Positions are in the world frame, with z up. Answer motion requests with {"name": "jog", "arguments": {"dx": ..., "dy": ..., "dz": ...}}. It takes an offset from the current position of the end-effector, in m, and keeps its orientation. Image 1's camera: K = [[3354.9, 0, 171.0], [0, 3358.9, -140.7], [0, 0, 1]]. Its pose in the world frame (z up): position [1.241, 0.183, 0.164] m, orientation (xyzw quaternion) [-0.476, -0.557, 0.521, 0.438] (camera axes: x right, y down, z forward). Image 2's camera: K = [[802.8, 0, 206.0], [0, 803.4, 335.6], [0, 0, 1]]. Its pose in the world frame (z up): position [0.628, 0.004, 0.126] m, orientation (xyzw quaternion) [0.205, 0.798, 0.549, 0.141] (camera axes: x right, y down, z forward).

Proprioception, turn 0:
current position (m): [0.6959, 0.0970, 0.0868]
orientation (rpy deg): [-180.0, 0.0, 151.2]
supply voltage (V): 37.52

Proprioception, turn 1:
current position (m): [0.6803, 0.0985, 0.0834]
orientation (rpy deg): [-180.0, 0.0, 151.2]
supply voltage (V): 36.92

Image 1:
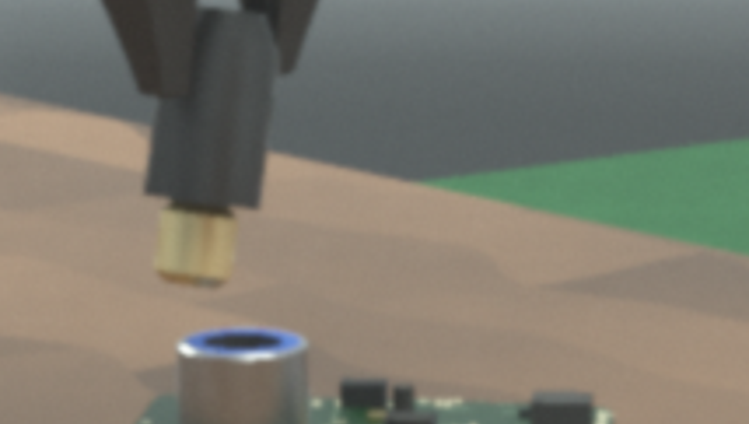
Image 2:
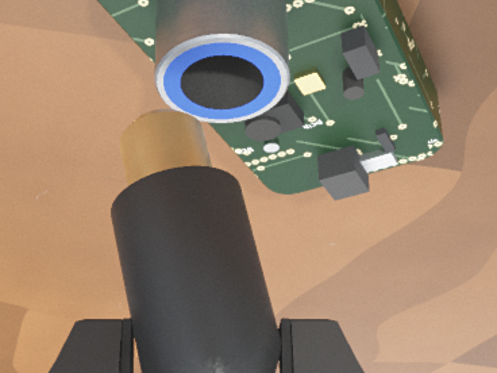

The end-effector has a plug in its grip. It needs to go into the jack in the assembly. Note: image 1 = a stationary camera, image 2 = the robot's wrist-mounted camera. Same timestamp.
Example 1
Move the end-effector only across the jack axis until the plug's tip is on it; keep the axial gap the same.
{"name": "jog", "arguments": {"dx": -0.0073, "dy": 0.0078, "dz": 0.0000}}
